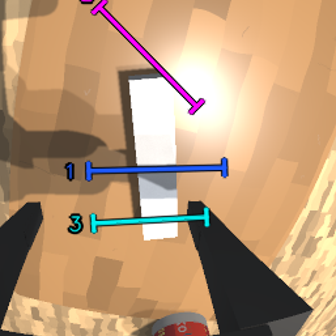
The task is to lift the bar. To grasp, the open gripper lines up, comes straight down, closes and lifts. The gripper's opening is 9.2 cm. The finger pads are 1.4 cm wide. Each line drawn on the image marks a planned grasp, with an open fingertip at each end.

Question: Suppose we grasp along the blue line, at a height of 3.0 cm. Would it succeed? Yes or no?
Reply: No
